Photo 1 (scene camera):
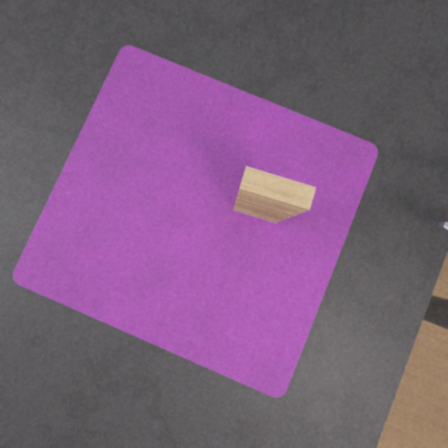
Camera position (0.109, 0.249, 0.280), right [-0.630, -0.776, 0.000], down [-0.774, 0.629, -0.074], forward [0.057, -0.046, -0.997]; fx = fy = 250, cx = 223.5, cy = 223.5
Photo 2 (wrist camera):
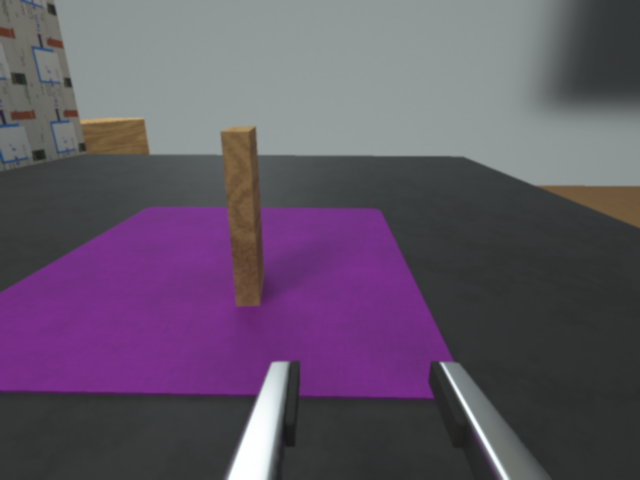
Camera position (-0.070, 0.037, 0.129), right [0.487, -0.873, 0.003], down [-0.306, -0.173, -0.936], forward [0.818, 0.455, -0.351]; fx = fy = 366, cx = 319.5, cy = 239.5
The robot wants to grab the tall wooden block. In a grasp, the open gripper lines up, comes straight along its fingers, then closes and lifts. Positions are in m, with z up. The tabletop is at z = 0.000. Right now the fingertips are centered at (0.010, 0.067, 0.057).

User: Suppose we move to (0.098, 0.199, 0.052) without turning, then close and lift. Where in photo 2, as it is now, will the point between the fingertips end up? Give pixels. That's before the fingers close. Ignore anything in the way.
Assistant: (227, 227)

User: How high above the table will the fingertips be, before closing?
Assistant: 0.052 m

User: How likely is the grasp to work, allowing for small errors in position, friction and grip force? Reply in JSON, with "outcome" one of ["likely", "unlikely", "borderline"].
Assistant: {"outcome": "borderline"}

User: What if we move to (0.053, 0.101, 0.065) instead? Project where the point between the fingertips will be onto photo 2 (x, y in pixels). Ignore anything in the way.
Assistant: (328, 266)

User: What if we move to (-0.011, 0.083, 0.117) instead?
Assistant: (263, 163)

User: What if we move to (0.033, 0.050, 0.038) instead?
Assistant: (433, 393)

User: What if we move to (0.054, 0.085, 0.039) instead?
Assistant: (362, 329)

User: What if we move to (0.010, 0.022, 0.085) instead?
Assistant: (574, 332)

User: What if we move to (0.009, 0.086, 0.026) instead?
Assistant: (306, 429)

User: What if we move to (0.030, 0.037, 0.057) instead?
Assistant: (486, 364)

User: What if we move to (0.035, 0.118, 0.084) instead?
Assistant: (267, 229)
